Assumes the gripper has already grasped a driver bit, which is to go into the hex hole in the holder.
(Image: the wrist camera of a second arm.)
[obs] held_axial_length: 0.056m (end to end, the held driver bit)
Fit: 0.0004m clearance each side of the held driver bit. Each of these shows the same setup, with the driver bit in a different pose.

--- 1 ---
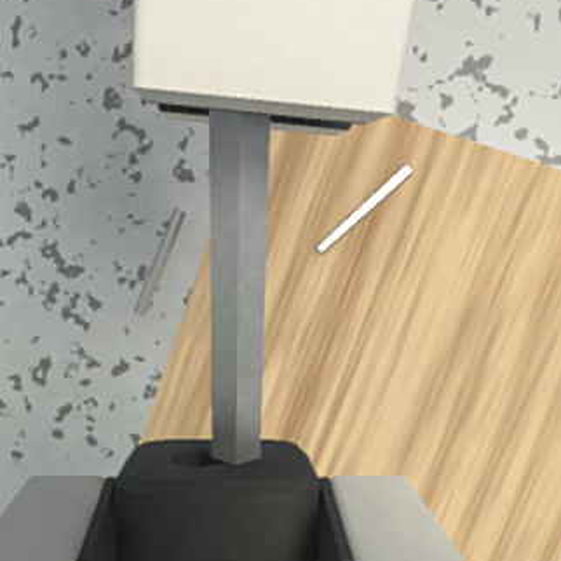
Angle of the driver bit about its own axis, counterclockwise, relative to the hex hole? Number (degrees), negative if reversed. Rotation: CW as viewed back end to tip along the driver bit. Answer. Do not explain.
-1

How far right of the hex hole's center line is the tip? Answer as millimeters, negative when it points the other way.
4
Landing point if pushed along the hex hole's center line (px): (235, 459)
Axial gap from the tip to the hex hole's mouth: 1 mm

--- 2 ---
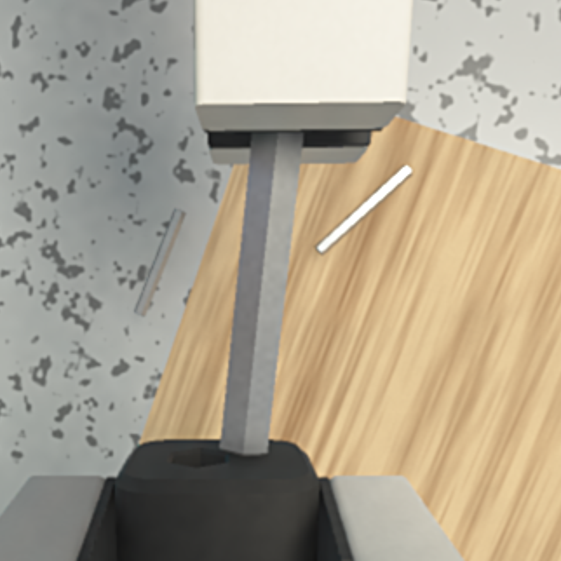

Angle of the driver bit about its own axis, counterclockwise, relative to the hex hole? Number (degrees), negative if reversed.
-3

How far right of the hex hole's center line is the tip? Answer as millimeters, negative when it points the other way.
5
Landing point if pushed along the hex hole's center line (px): (243, 456)
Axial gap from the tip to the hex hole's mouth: 1 mm

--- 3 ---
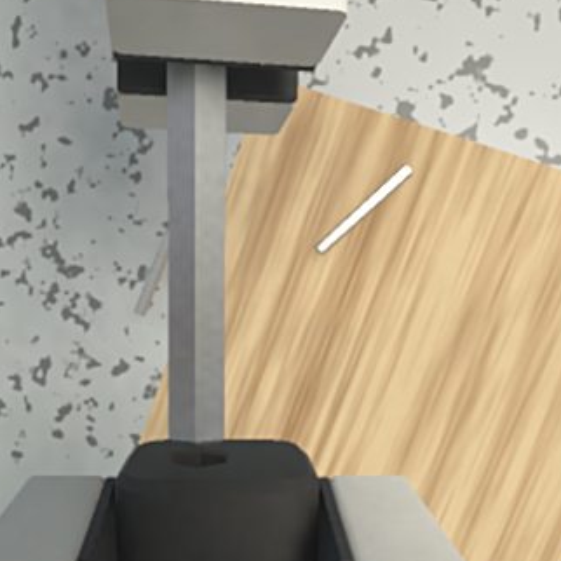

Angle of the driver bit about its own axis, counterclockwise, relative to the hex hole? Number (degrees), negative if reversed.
0

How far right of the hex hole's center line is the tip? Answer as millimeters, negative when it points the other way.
0
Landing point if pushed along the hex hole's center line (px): (197, 483)
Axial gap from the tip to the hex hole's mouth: 5 mm

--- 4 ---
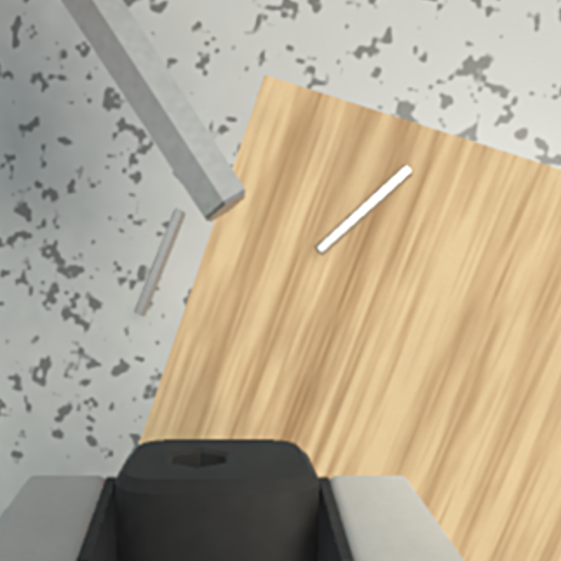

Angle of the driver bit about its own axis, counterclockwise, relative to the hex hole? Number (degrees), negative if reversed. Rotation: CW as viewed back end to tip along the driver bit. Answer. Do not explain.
-3

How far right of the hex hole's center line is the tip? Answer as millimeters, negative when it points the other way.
3
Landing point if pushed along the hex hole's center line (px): (227, 450)
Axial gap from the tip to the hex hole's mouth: 29 mm

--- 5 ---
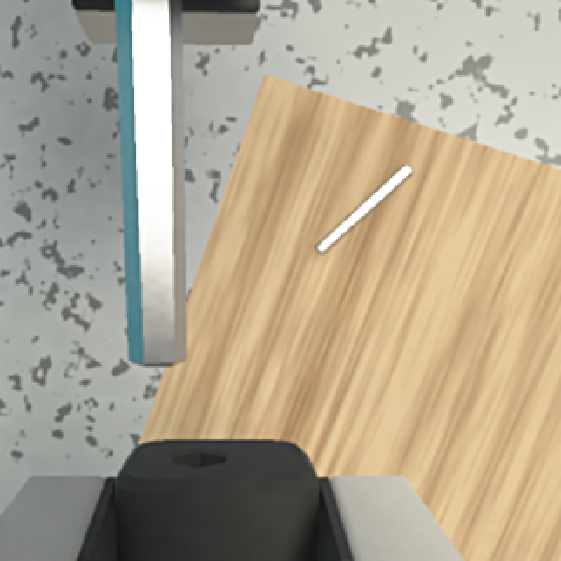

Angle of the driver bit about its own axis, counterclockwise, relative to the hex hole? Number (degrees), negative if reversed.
-20

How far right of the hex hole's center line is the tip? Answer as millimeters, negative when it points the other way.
-4
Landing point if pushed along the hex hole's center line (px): (160, 467)
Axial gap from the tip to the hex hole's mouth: 12 mm

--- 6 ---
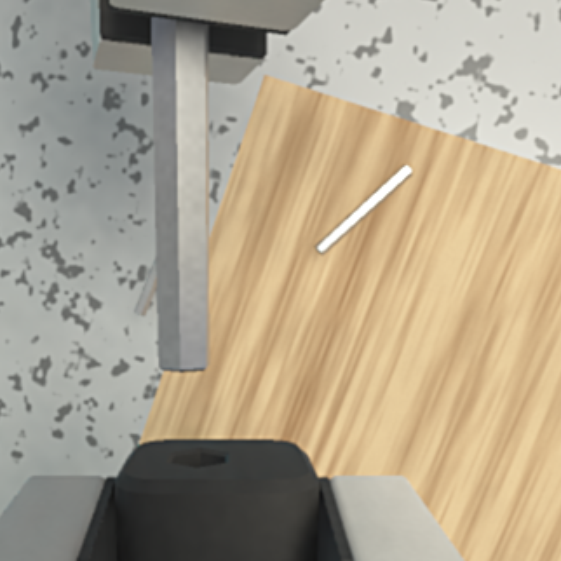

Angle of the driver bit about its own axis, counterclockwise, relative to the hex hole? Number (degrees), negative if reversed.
-4

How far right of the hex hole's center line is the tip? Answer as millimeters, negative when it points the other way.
-2
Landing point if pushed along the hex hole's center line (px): (185, 456)
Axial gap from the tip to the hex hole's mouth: 11 mm

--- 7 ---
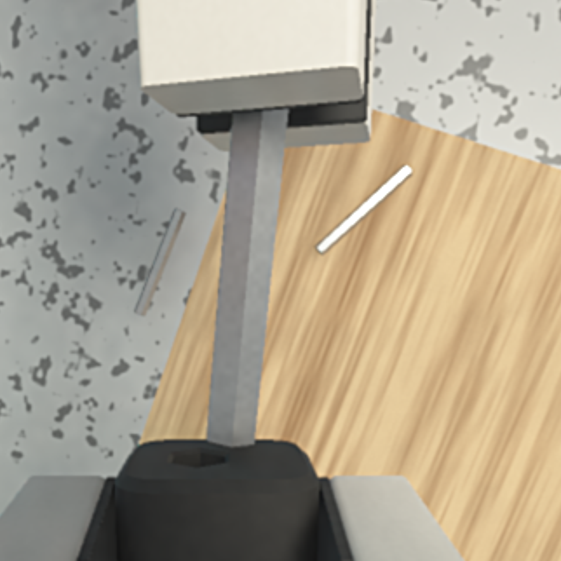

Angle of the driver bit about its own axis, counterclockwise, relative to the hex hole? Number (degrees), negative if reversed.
3

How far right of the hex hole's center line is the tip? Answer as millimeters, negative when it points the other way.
4
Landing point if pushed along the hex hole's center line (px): (229, 456)
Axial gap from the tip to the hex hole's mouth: 2 mm

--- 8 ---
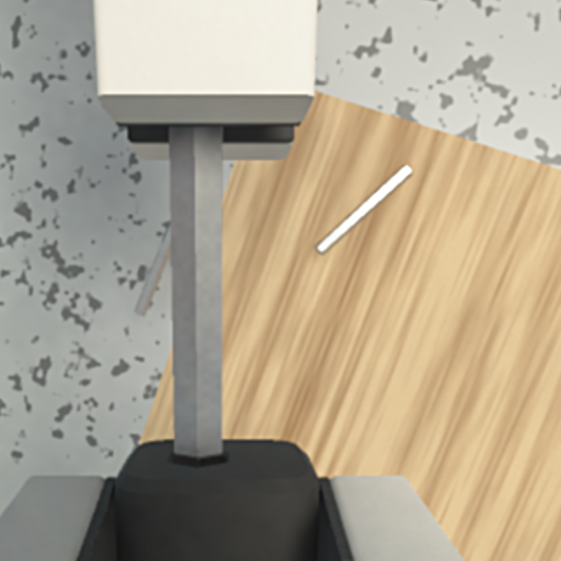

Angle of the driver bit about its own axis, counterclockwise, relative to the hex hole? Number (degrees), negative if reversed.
0

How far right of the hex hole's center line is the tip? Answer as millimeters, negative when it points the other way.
0
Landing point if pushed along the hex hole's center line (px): (198, 457)
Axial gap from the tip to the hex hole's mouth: 1 mm
